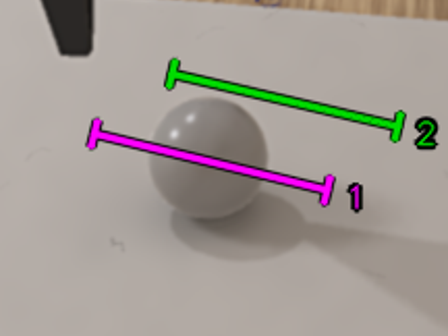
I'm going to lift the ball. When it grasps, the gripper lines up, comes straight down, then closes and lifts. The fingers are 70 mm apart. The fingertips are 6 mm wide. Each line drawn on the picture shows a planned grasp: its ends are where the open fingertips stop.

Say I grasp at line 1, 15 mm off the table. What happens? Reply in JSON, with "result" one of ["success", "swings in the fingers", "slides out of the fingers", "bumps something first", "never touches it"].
{"result": "success"}
